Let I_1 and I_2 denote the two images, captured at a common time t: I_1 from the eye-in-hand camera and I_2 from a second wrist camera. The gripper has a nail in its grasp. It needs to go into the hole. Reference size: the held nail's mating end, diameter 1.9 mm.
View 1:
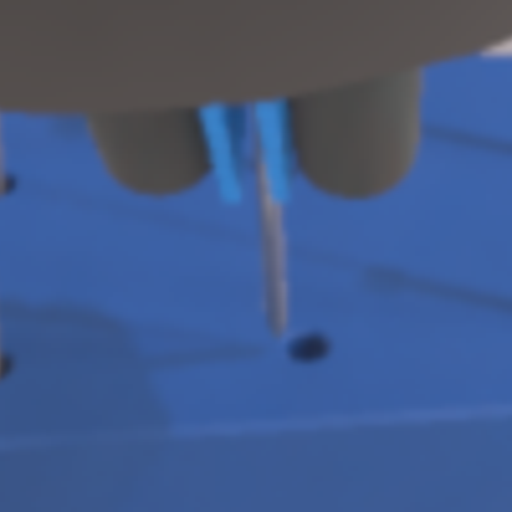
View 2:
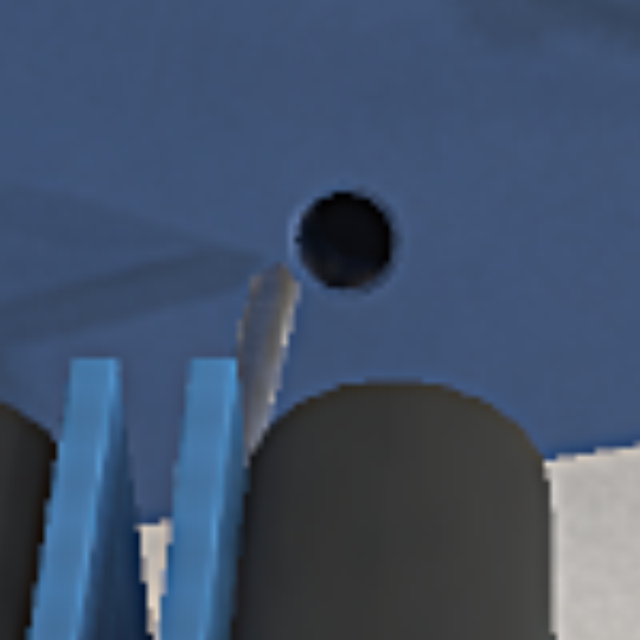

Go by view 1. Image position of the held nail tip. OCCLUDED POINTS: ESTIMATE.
(277, 339)
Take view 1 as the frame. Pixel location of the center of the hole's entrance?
(306, 345)
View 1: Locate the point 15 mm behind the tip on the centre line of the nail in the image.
(271, 238)
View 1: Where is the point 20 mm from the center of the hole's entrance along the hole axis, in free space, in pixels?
(310, 162)
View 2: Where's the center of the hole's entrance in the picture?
(344, 241)
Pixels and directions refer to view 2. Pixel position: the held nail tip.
(280, 265)
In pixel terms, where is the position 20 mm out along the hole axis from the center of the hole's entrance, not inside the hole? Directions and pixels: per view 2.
(317, 273)
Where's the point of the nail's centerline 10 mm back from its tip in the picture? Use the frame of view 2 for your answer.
(258, 355)
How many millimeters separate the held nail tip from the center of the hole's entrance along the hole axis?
1.3 mm
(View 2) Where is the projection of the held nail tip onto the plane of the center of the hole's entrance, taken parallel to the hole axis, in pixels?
(282, 263)
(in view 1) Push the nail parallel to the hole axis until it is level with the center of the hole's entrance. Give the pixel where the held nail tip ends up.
(277, 350)
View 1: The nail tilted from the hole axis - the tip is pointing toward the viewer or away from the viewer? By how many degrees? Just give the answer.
17° away
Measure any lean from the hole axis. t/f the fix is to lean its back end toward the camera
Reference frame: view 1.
false
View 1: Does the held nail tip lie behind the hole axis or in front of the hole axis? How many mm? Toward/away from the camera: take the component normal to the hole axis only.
0.8 mm in front
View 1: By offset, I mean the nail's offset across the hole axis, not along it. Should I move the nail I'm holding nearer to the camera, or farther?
I should move it farther.
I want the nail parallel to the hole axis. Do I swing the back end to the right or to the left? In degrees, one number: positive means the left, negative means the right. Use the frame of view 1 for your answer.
-2
